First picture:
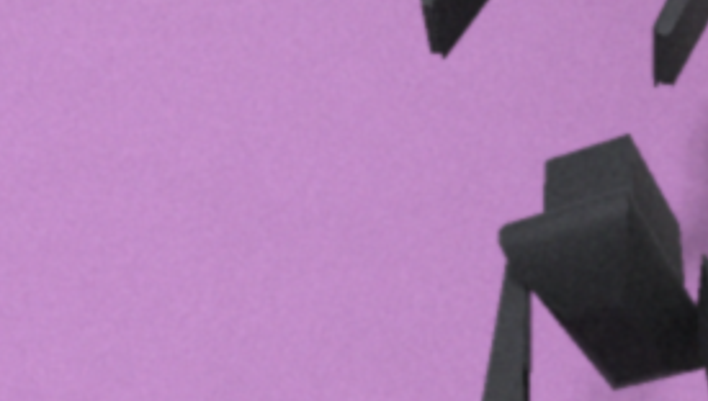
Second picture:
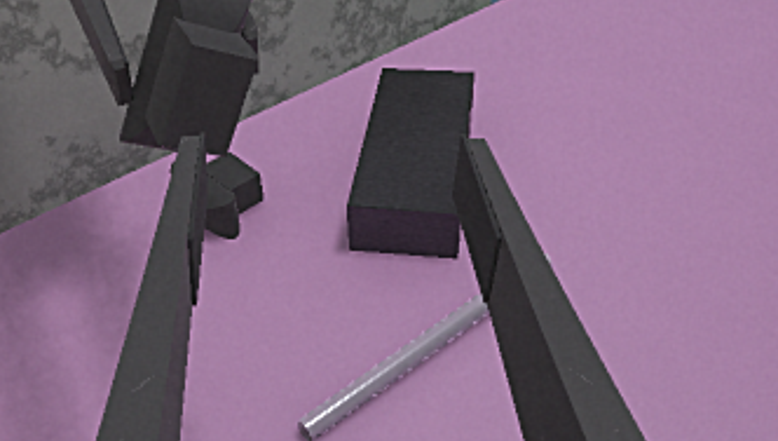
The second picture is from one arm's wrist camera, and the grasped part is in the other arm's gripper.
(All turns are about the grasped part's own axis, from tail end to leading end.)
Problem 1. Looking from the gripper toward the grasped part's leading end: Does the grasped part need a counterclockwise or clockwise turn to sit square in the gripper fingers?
Clockwise

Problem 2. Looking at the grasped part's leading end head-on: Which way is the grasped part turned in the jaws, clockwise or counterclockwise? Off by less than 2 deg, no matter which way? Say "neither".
Clockwise

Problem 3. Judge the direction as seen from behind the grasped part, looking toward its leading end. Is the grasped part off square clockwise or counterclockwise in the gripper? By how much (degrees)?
Counterclockwise, 26 deg
